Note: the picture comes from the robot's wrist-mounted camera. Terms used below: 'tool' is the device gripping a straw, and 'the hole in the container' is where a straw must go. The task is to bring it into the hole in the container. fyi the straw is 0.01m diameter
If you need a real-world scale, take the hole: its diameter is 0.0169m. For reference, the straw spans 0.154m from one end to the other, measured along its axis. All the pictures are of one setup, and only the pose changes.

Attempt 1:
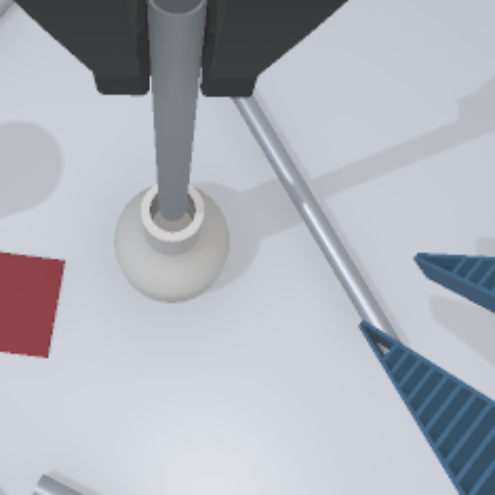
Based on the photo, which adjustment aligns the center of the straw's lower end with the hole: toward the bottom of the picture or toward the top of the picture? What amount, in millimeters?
0.0 mm
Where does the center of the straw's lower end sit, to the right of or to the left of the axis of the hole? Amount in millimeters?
0.0 mm
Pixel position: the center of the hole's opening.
(172, 209)
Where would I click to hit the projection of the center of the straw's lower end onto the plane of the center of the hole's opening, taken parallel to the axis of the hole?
(172, 209)
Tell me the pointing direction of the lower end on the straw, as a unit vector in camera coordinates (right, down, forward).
[-0.02, 0.31, 0.95]

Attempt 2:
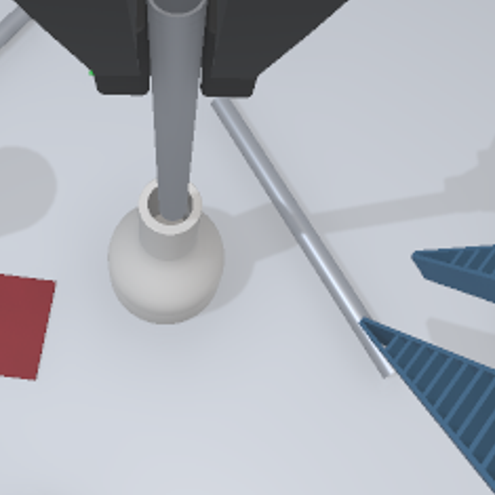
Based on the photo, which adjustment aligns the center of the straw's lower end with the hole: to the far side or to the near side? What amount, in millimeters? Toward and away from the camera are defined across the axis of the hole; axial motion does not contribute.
Far side, 2.4 mm
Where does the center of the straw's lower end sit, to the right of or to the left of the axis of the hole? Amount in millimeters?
Right, 1.0 mm
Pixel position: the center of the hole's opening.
(170, 203)
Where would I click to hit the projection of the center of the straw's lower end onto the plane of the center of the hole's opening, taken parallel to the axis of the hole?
(172, 210)
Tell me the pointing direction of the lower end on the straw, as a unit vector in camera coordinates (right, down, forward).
[-0.02, 0.31, 0.95]

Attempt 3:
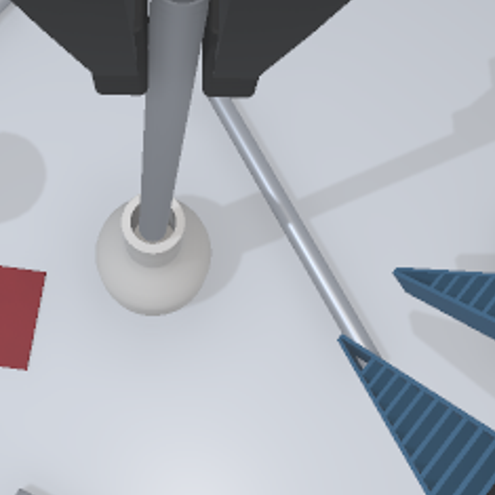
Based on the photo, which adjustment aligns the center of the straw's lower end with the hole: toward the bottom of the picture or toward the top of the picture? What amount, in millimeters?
Up, 3.8 mm
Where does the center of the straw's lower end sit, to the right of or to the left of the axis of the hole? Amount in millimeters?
Left, 0.1 mm
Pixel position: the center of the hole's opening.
(153, 221)
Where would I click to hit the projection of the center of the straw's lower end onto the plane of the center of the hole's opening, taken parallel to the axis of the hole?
(152, 231)
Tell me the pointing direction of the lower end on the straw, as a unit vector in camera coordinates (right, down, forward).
[-0.07, 0.37, 0.93]

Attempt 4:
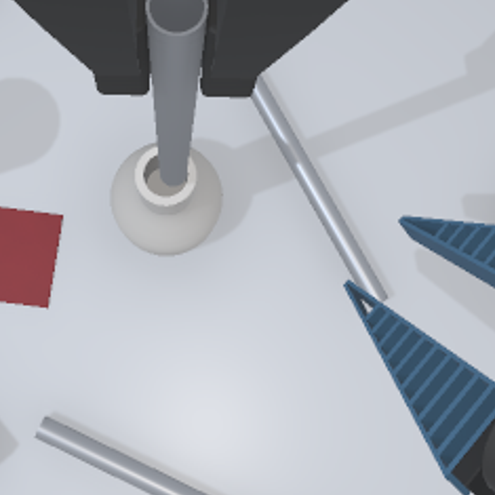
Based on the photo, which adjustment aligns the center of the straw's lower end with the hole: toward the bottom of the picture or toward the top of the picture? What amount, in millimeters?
Up, 0.7 mm
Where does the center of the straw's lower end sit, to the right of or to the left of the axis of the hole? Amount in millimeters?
Right, 2.8 mm
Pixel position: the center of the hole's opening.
(165, 174)
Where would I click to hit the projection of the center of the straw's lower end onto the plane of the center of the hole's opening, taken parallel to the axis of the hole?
(173, 176)
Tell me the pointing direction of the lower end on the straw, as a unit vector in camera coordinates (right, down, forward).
[-0.02, 0.22, 0.98]

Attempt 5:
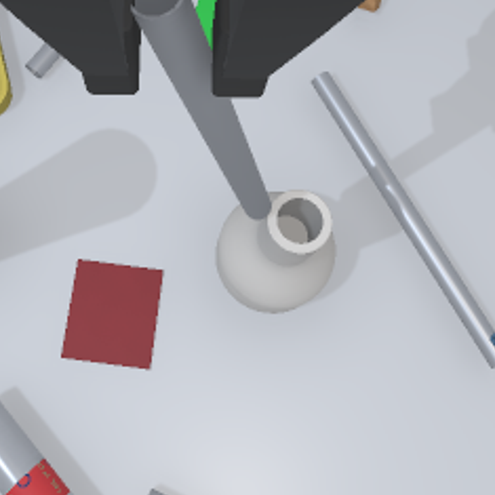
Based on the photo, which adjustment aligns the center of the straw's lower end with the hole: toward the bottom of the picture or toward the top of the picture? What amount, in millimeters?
Down, 4.7 mm
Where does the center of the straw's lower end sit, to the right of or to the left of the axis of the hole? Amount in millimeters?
Left, 15.4 mm
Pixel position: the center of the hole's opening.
(299, 220)
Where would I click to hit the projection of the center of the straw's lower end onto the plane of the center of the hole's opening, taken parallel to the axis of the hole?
(256, 207)
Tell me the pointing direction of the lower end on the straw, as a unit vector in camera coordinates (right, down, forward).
[0.20, 0.31, 0.93]

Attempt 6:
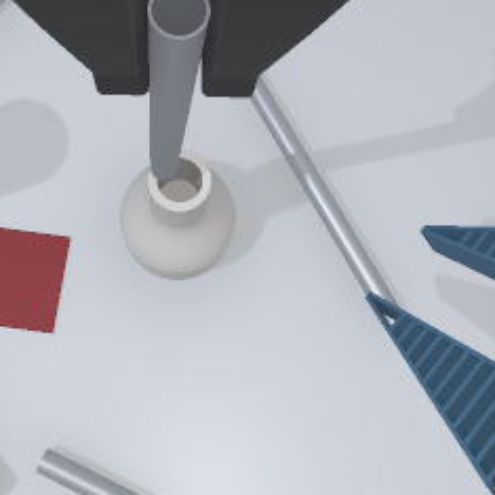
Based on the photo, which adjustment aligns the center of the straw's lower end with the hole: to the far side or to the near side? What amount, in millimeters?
Near side, 4.6 mm
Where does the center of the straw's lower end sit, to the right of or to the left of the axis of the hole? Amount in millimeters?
Left, 6.0 mm
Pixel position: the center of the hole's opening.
(179, 179)
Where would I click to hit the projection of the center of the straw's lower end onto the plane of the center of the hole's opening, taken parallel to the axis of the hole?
(163, 167)
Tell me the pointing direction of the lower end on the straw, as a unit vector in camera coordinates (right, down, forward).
[-0.04, 0.20, 0.98]

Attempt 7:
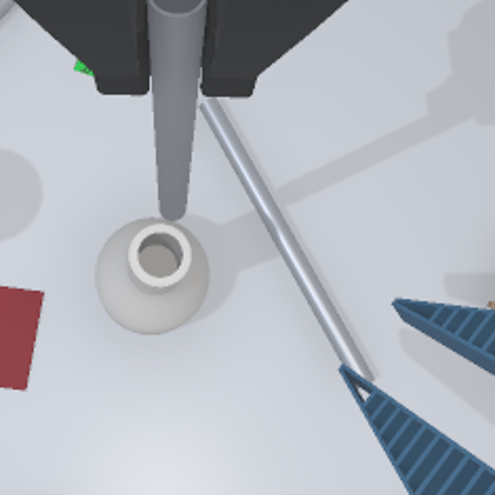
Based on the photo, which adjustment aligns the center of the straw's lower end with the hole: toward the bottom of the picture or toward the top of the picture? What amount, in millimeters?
Down, 15.5 mm
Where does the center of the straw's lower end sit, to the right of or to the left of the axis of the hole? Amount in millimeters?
Right, 3.7 mm
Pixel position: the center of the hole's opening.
(160, 254)
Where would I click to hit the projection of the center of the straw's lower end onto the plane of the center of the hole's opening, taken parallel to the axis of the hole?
(170, 214)
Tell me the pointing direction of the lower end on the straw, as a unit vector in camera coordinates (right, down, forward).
[-0.02, 0.31, 0.95]

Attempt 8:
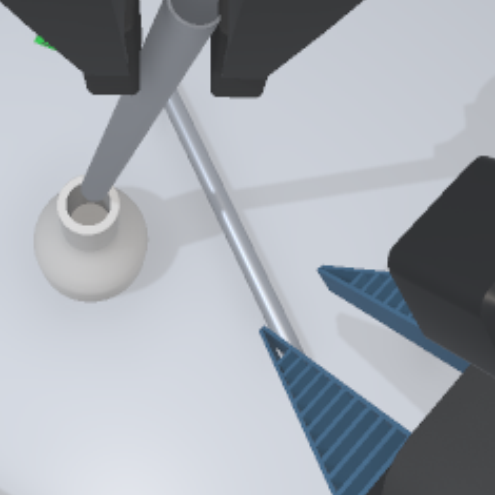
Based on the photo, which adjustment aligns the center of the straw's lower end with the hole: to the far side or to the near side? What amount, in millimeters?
Near side, 2.3 mm
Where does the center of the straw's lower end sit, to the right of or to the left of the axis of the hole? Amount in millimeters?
Right, 2.6 mm
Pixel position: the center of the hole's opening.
(88, 203)
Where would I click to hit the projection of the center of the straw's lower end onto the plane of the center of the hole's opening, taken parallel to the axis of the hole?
(95, 197)
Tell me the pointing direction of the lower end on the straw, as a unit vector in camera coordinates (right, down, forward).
[-0.22, 0.26, 0.94]
